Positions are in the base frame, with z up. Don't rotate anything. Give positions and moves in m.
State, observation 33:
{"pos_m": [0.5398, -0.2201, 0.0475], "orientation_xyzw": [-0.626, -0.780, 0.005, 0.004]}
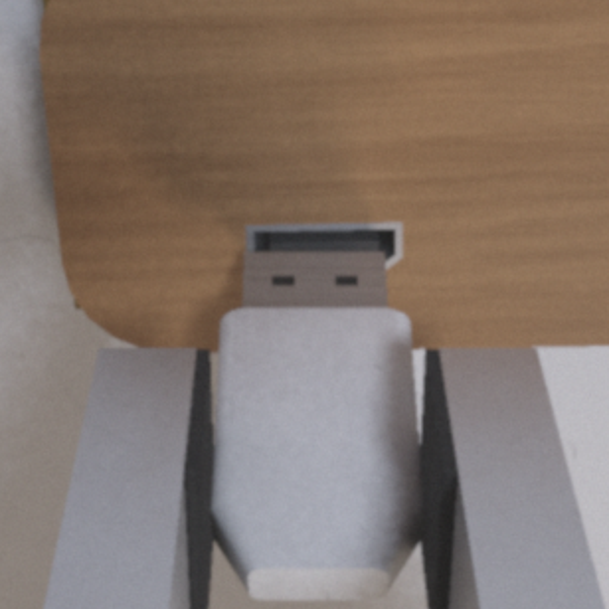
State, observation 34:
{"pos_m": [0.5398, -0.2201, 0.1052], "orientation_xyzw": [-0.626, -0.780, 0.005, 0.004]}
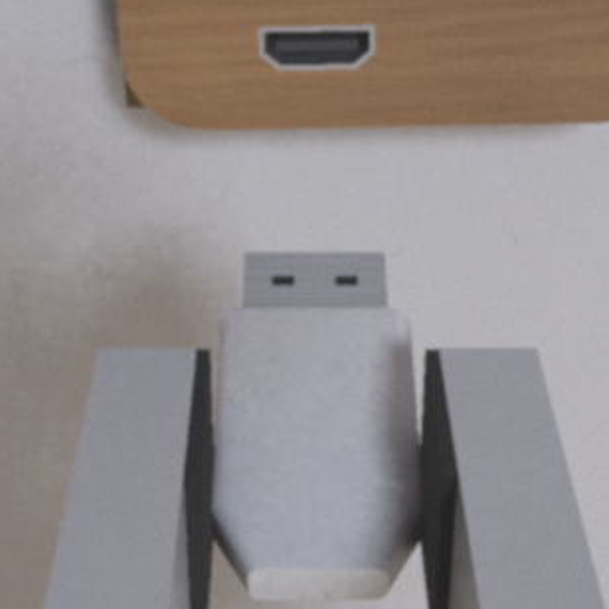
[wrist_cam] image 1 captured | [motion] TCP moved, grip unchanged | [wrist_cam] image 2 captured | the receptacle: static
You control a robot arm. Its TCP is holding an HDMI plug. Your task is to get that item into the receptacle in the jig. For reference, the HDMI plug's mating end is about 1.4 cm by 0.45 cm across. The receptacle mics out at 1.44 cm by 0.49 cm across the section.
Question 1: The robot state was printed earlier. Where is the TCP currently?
[0.5398, -0.2201, 0.1052]
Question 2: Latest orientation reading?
[-0.626, -0.780, 0.005, 0.004]
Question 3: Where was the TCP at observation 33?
[0.5398, -0.2201, 0.0475]
